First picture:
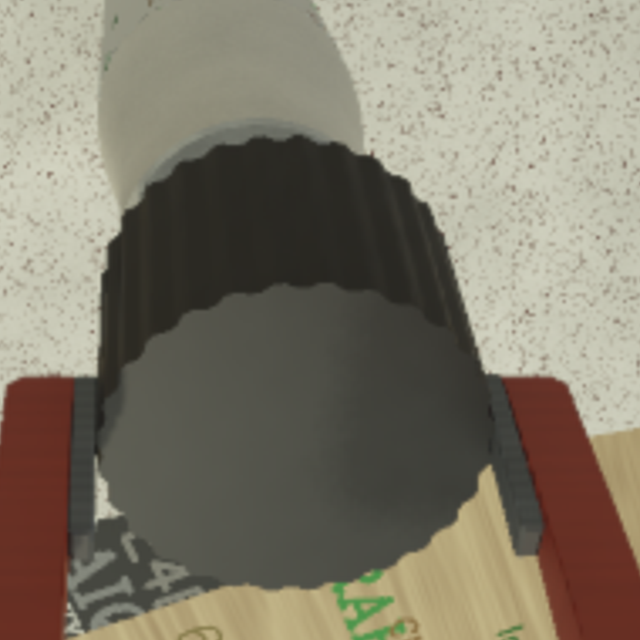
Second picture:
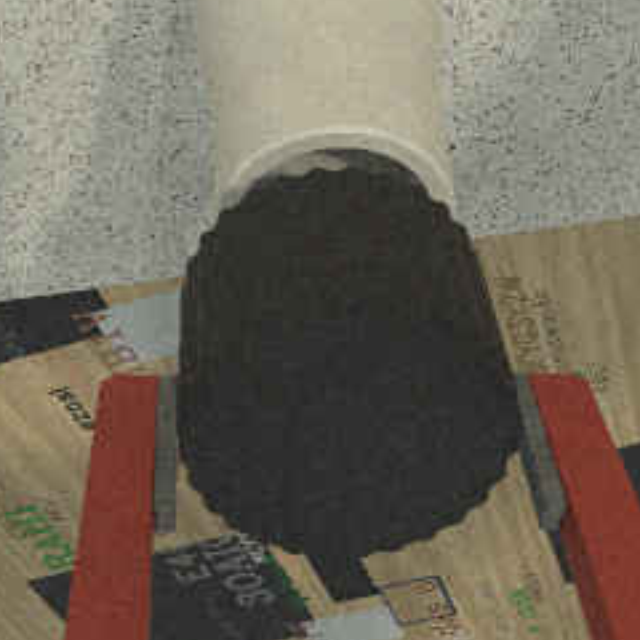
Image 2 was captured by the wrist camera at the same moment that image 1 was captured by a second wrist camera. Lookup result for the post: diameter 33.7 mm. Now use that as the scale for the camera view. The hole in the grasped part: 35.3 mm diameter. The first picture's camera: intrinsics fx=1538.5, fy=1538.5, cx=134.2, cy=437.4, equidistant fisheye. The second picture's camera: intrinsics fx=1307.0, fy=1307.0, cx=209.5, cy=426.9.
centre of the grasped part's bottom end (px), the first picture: (276, 289)
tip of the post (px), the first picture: (256, 251)
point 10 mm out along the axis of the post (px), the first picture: (263, 283)
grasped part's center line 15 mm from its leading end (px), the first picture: (286, 368)
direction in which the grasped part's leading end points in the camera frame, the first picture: [0.00, -0.64, 0.77]
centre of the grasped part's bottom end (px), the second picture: (330, 301)
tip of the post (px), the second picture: (334, 226)
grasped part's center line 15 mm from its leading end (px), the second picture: (339, 369)
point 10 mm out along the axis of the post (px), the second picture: (338, 277)
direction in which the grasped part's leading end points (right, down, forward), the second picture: [0.00, -0.64, 0.77]
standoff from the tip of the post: 14 mm
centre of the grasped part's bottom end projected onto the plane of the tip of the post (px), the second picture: (325, 230)
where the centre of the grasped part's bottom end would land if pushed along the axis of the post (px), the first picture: (266, 245)
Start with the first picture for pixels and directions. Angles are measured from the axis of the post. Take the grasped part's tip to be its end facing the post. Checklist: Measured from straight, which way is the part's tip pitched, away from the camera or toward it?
The tip is pitched 10.9° toward the camera.
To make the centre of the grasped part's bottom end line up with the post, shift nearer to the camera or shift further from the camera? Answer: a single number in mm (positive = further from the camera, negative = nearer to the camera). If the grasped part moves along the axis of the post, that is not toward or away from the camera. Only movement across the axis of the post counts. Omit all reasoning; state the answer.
1
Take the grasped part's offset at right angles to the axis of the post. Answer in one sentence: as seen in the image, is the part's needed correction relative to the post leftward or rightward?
Its needed correction is leftward.
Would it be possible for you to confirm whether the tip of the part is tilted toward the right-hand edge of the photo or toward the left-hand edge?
It is tilted toward the right-hand edge.
